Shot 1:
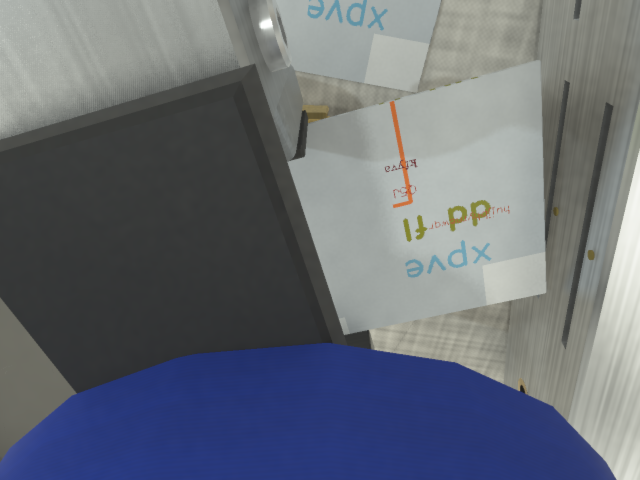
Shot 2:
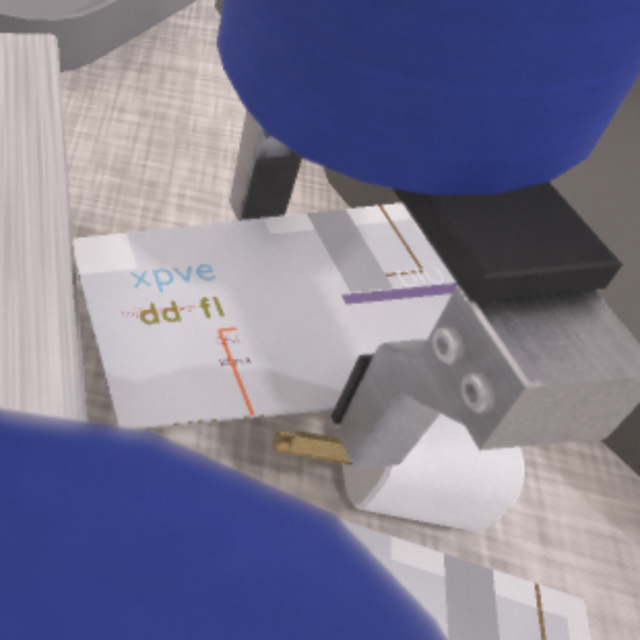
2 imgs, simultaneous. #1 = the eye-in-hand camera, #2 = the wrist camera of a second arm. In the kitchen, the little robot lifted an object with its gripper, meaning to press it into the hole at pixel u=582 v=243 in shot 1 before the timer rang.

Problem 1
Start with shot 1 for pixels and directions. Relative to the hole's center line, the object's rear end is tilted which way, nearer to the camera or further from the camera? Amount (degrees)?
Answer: 0°
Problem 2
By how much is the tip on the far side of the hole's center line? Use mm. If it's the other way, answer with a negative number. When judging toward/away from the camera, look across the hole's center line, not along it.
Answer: +3
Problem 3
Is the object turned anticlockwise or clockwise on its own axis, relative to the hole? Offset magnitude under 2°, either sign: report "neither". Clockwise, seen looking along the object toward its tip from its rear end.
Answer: neither
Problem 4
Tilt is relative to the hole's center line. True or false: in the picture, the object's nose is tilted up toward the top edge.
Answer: True
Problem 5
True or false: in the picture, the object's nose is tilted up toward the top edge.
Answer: True
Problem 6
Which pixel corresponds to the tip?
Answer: (543, 191)
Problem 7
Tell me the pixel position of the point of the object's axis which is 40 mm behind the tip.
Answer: (358, 235)
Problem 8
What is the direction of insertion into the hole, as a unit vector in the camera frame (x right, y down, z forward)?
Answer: [0.99, -0.07, -0.14]
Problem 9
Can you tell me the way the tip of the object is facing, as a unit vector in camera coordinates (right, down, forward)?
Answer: [0.96, -0.23, -0.13]
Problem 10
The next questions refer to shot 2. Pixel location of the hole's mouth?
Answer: (69, 273)
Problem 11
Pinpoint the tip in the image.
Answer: (91, 325)
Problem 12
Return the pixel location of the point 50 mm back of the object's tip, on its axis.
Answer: (312, 302)
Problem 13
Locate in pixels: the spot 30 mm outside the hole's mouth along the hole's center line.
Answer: (203, 280)
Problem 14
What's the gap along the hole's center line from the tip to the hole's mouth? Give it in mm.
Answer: 6 mm
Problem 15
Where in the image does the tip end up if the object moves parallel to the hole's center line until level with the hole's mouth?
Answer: (67, 323)
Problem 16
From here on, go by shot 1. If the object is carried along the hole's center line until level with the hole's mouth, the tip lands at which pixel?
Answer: (571, 189)
